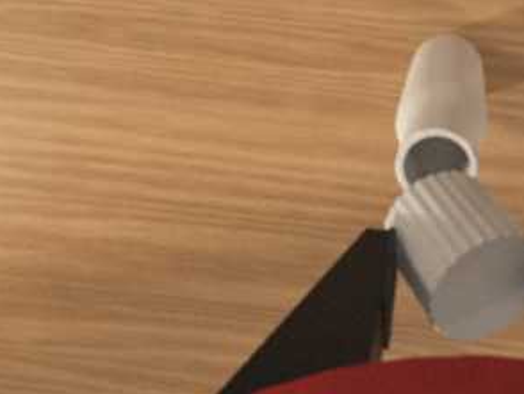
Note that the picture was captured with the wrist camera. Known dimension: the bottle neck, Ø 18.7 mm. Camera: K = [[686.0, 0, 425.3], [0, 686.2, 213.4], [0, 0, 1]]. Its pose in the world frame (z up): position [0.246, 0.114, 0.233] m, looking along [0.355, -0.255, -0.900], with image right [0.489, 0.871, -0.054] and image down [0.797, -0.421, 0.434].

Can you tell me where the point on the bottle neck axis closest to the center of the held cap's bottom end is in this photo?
[434, 189]

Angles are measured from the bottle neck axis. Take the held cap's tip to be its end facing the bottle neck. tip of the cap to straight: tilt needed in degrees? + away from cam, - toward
+8°

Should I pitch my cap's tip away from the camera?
Yes.

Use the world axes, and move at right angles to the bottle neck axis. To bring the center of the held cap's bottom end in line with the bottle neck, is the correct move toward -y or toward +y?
+y

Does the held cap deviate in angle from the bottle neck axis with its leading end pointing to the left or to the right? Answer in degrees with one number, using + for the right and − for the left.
-27

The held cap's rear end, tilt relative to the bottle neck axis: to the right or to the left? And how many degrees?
27° right

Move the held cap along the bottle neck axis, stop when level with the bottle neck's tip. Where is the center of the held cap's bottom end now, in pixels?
[439, 198]

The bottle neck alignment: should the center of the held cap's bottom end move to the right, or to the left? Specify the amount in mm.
1 mm left

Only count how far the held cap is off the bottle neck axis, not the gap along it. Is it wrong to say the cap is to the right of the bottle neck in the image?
No

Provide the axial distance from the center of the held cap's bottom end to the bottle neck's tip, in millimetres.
12

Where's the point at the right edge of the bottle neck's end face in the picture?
[478, 171]

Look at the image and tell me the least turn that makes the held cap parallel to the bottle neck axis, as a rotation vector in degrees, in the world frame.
[19, -21, 0]

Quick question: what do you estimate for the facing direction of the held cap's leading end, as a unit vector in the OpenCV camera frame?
[-0.40, -0.54, 0.74]

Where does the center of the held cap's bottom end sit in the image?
[437, 221]

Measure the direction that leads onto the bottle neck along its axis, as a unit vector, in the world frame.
[0.00, 0.00, -1.00]

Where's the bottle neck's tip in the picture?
[436, 168]

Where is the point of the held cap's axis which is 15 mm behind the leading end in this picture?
[469, 262]

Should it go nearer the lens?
Yes

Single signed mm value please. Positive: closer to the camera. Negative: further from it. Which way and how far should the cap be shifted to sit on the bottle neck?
7

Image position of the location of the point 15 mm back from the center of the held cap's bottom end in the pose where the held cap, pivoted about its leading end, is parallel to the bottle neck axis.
[434, 255]

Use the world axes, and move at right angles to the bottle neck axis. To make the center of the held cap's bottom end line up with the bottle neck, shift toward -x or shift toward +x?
-x
